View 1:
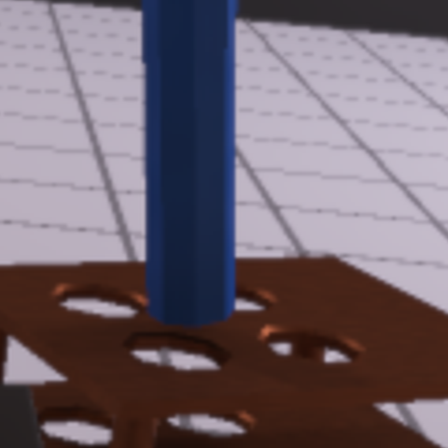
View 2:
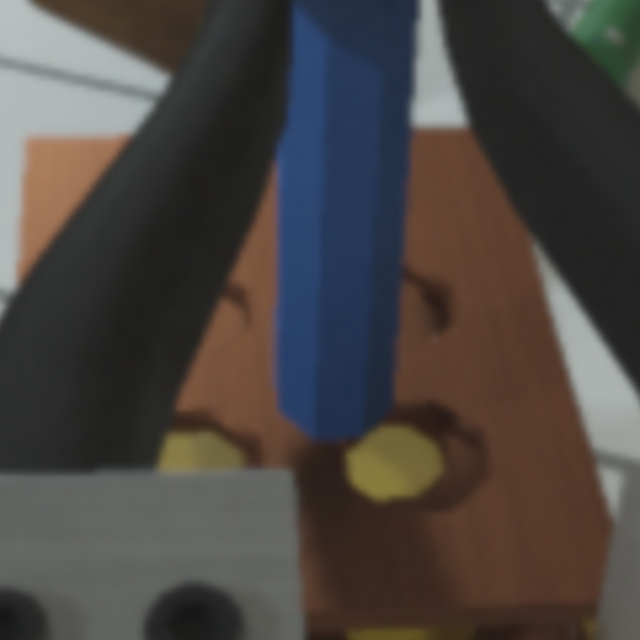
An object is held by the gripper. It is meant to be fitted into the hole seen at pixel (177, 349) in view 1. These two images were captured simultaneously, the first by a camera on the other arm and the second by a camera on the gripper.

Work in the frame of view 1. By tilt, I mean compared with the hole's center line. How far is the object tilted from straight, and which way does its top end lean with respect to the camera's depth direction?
5 degrees, top end toward the camera
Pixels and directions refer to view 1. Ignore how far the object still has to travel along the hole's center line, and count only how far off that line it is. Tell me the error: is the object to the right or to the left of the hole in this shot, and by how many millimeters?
To the right, 0.8 millimeters
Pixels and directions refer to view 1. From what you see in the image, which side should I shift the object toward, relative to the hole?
The left
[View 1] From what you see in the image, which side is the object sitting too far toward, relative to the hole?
The right
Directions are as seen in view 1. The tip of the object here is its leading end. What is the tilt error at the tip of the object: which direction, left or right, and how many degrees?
Right, 9°
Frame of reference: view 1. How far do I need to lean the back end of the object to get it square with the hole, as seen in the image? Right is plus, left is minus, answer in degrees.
9°
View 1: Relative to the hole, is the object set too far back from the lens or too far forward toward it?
Too far back from the lens, 8.1 mm.
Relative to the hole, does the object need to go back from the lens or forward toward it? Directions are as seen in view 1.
Forward toward the lens, 8.1 mm.
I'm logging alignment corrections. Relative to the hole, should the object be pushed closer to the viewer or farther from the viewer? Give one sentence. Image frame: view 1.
It should be pushed closer to the viewer.
